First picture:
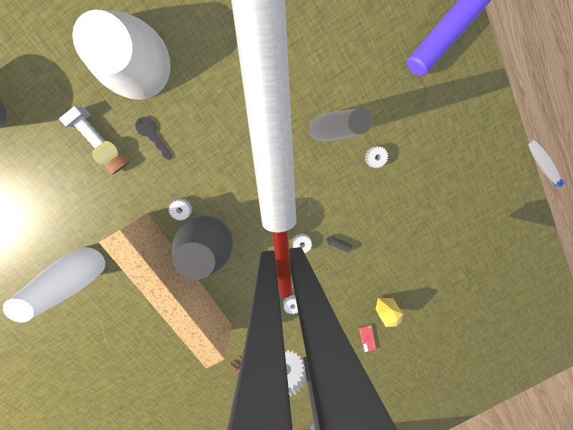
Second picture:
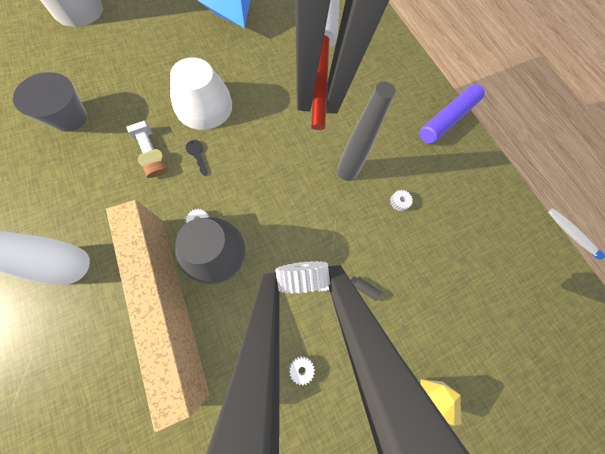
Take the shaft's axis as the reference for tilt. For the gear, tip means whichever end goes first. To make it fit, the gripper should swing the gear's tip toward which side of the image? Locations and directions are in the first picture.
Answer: Right
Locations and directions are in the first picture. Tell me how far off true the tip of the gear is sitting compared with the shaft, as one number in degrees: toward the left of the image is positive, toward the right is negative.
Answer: 10°
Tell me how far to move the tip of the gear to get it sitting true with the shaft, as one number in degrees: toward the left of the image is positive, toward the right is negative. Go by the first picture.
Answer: -10°
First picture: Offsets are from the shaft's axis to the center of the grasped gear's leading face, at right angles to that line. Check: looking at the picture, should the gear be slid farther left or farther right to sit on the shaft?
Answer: Farther right
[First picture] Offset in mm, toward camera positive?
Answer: 4.1 mm
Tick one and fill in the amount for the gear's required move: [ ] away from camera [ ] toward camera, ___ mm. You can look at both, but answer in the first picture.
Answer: Away from camera, 4.1 mm
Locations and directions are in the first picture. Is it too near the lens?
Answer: Yes
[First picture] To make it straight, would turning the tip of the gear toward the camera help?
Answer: No
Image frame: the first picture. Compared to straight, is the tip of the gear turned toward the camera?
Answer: Yes
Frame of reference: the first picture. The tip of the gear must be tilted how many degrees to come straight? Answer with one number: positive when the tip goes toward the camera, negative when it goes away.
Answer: -2°
